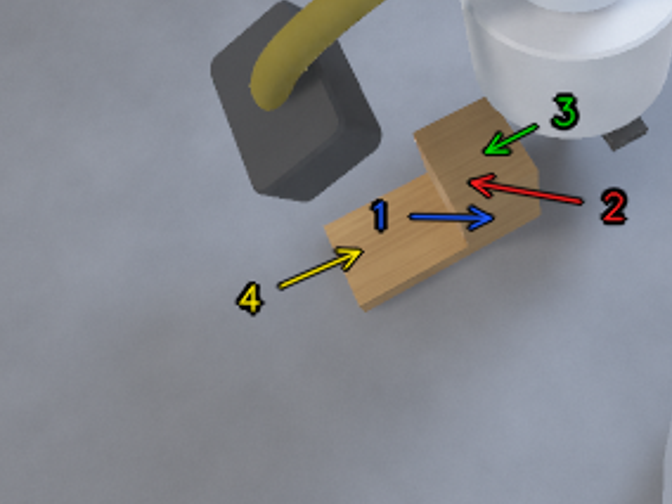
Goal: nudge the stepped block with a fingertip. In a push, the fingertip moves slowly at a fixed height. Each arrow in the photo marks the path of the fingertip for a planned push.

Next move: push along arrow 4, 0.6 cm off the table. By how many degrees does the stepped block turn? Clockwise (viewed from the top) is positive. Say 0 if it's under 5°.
0
